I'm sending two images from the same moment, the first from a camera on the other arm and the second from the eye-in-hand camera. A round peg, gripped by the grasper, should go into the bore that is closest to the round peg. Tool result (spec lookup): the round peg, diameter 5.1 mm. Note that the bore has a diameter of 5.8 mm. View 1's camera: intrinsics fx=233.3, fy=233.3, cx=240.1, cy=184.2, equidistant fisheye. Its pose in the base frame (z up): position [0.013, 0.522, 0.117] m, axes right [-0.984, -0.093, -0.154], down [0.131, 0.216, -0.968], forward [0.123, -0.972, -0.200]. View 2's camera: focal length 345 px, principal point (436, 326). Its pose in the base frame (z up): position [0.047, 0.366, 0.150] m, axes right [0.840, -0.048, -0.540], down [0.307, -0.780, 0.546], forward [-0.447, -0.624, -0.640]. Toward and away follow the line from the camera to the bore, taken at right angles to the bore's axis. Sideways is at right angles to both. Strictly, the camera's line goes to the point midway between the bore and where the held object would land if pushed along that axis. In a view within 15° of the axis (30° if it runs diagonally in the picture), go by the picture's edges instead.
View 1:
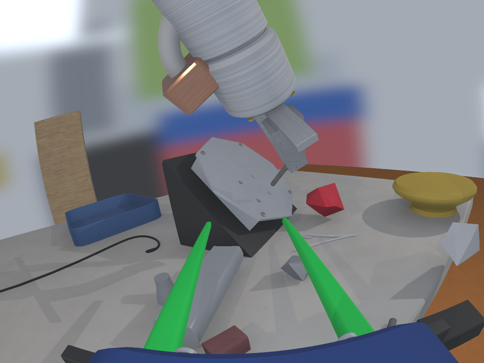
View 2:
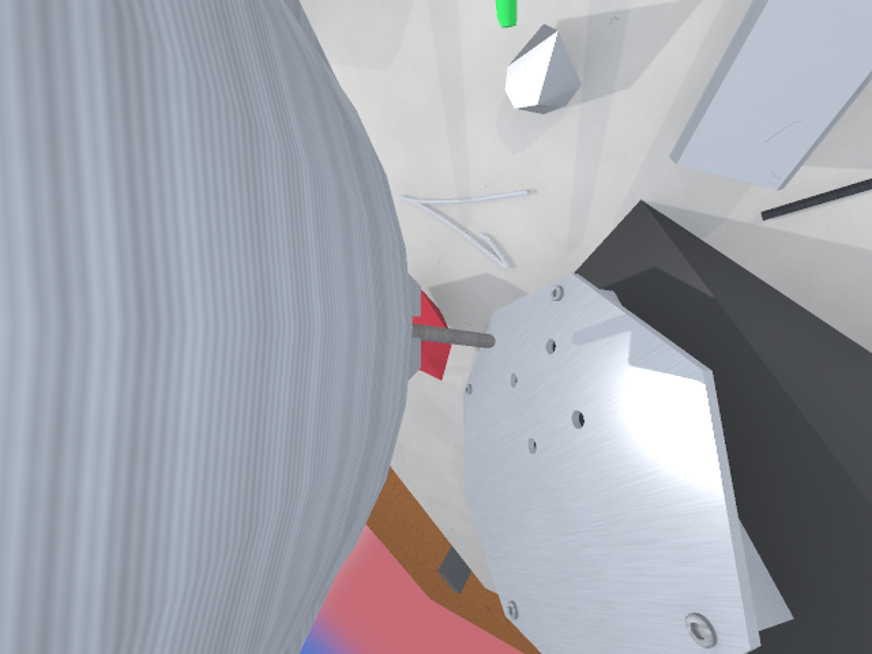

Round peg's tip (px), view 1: (271, 185)
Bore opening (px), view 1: (258, 200)
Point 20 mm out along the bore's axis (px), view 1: (269, 188)
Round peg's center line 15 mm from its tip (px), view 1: (279, 175)
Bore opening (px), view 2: (550, 346)
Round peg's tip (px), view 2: (493, 341)
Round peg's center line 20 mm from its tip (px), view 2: (444, 335)
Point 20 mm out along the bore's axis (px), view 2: (504, 342)
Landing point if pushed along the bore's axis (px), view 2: (550, 346)
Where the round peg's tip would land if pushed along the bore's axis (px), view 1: (258, 200)

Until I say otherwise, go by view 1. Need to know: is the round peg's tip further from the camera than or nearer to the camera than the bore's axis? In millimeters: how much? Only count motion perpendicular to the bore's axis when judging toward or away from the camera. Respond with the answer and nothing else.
Nearer, 0.2 mm

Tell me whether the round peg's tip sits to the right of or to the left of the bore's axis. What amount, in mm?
Left, 0.1 mm

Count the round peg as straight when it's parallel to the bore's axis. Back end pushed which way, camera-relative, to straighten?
Away from the camera.

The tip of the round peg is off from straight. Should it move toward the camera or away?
toward
